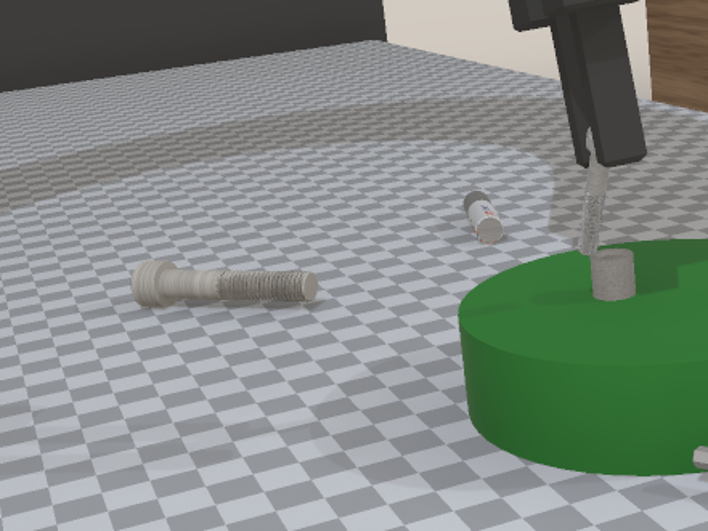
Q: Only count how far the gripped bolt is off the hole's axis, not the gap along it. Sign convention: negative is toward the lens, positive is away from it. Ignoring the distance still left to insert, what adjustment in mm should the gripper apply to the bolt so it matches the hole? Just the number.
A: 3.8
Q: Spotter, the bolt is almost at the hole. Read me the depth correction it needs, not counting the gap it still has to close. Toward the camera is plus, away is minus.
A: -3.8 mm
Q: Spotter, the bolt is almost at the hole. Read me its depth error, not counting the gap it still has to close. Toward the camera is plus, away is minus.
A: +3.8 mm
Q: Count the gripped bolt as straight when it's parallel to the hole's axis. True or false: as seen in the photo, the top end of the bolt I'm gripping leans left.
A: False
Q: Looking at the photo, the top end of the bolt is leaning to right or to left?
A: right
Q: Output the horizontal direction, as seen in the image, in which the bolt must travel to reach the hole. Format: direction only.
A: right
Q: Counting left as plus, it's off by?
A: 5.8 mm
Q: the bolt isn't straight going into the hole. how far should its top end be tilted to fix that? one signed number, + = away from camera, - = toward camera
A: +26°
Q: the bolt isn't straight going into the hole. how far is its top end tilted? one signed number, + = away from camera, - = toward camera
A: -26°
